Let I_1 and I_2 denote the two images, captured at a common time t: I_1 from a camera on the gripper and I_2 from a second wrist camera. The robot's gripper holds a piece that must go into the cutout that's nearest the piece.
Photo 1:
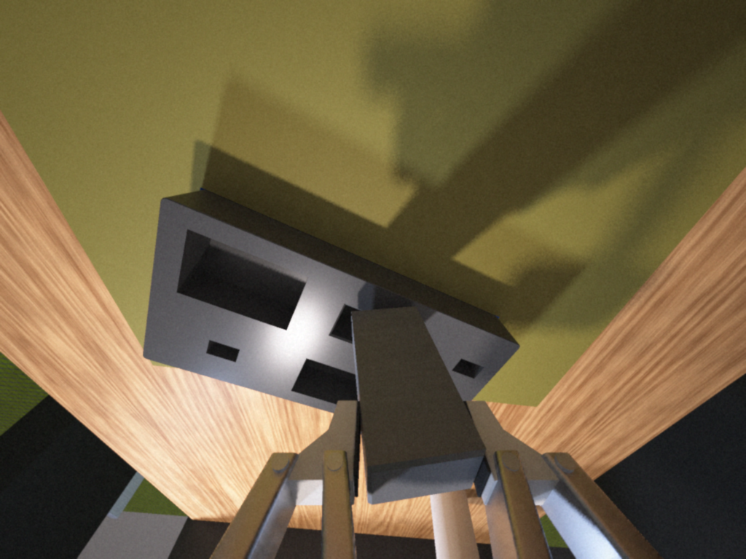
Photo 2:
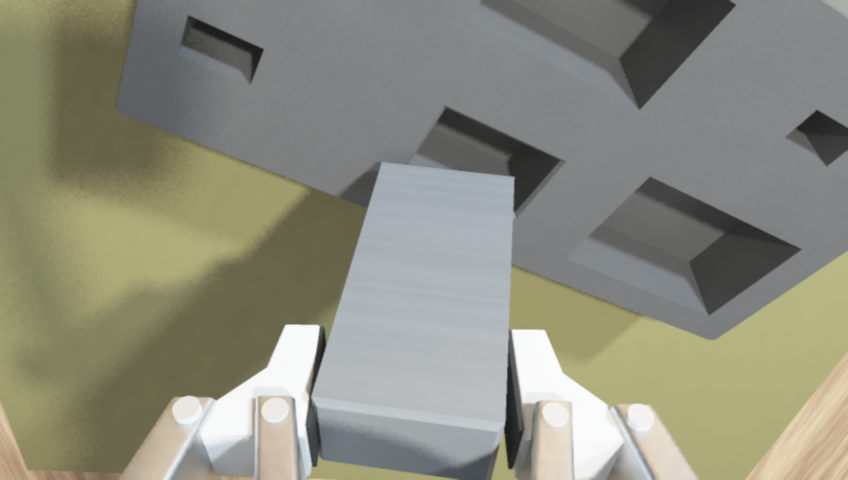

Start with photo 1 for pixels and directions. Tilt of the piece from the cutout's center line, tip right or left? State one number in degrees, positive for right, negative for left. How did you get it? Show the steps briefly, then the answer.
Tip at (383, 323)
50 mm back along its center line: (406, 407)
If it were straight, that would be at (391, 404)
The difference has a component of 15.1 px right
At about 2.71 px/mm, that's 15.1 / 2.71 = 5.6 mm
Its tail end leans asin(5.6 / 50) = 6° that way, so its tip points left
=> -6
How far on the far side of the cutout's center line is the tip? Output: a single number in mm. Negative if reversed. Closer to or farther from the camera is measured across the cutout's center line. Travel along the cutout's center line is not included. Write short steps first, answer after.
Photo 1: tip at (383, 323), cutout at (366, 331)
Photo 2: tip at (445, 198), cutout at (482, 166)
Let g be the gap along the axis, d the offset away from photo 1's camera, and s the offset to the right in photo 1
s ≈ 9.8 mm
In photo 1 it looks -4.0 mm out along the axis: 0.6 g + 0.8 d - 0.04 s = -4.0
In photo 2 it looks 7.7 mm out along the axis: 0.63 g - 0.77 d - 0.1 s = 7.7
Solving: g = 4.3 mm, d = -7.7 mm
=> -7.7
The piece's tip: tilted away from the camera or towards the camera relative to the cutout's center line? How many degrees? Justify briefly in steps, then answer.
If it were straight, the piece would be seen about 36° from end-on
It's seen about 40° from end-on
Its tail end leans 40 - 36 = 4° away from the camera, so its tip points towards the camera
=> Towards, 4 deg
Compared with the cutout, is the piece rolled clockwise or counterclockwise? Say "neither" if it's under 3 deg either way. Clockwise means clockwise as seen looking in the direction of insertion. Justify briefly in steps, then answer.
Across its tip, its midline runs from (354, 325) to (411, 321)
Matched to the cutout, that would run from (356, 315) to (408, 331)
So it's rolled about 25° counterclockwise
=> Counterclockwise
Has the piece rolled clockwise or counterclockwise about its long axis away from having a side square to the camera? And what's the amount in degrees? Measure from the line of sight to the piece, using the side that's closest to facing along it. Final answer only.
Clockwise, 13 deg
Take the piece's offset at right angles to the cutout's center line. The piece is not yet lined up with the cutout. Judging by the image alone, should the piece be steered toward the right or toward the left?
Toward the left
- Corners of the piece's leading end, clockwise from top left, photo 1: (353, 311), (413, 307), (410, 334), (354, 339)
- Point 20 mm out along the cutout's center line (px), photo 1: (365, 355)
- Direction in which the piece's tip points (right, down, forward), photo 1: [-0.13, -0.48, 0.87]
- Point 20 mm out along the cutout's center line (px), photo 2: (487, 218)
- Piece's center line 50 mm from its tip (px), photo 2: (421, 345)
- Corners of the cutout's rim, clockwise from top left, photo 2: (445, 109), (561, 162), (514, 215), (406, 170)
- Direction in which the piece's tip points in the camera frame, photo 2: [0.13, -0.67, 0.73]
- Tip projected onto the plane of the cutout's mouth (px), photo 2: (445, 188)
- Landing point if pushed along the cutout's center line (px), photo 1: (382, 318)
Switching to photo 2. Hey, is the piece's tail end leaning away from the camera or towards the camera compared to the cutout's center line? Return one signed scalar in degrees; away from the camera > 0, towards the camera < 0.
-4
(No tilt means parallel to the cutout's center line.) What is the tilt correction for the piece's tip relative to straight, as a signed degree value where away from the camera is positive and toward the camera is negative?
-4°
